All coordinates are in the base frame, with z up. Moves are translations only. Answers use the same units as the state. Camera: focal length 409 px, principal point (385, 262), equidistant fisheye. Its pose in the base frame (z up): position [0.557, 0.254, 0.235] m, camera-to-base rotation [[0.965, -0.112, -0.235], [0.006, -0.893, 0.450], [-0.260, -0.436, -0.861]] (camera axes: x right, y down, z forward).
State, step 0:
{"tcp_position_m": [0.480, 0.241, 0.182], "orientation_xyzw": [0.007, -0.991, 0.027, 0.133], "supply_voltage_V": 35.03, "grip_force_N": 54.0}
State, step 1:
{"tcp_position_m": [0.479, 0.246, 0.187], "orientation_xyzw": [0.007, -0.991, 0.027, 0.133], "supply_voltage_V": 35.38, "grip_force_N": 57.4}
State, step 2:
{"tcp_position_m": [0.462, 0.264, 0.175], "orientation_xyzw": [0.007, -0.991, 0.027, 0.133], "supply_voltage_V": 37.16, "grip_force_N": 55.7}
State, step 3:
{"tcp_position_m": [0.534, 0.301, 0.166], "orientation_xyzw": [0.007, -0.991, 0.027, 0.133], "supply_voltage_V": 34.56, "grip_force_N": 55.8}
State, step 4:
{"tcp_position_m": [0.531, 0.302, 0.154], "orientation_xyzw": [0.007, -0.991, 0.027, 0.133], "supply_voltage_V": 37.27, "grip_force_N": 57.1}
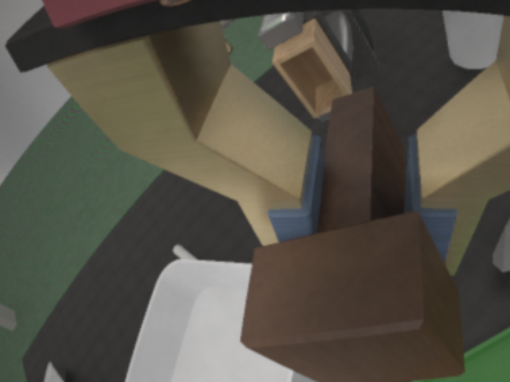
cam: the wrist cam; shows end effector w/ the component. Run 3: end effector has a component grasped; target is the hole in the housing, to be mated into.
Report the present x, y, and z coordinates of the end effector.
[0.531, 0.302, 0.154]
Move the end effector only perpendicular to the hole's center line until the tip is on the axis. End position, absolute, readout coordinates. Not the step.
[0.515, 0.300, 0.155]
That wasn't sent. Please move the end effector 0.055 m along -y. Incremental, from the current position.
[0.000, -0.055, 0.000]
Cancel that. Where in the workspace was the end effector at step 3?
[0.534, 0.301, 0.166]
